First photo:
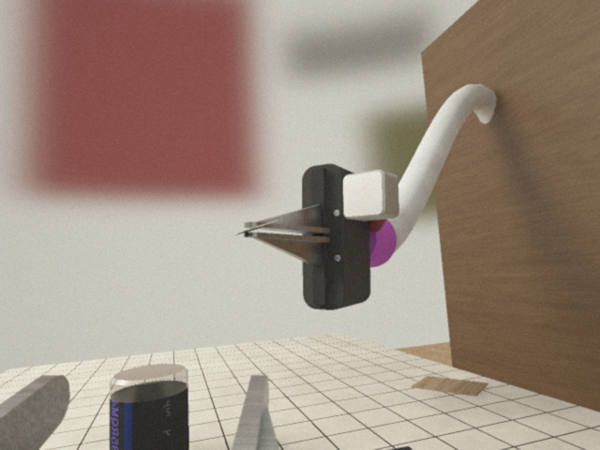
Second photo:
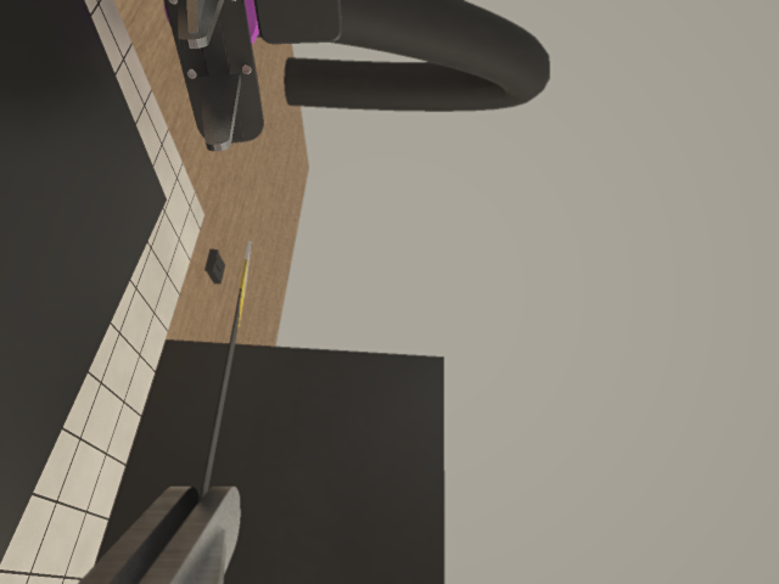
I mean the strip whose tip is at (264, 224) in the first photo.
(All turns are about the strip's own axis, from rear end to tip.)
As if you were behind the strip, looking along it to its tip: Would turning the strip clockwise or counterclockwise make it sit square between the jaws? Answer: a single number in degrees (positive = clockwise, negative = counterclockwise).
-16.4
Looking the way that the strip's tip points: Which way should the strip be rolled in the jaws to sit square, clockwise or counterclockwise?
counterclockwise
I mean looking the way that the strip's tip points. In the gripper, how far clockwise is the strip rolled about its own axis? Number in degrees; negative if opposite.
16.4
